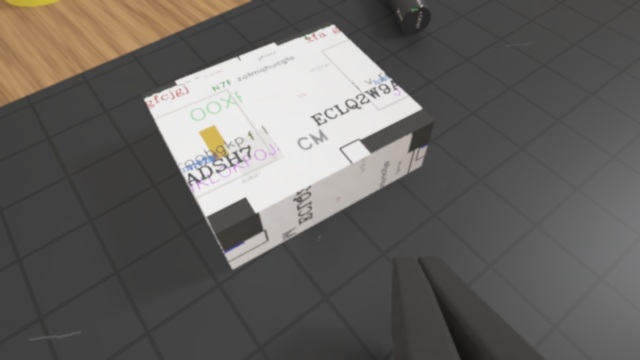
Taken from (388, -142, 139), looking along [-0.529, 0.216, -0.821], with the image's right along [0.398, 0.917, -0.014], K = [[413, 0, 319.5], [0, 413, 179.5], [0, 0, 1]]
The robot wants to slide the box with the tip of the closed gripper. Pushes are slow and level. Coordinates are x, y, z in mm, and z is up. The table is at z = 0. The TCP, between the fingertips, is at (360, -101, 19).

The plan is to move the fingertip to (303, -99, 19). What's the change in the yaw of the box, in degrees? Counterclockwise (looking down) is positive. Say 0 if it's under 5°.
8

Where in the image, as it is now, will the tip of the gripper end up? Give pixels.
(339, 151)

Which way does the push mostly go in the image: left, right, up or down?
up

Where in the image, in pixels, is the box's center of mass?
(286, 131)

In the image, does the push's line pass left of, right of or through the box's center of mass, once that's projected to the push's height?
Right of it
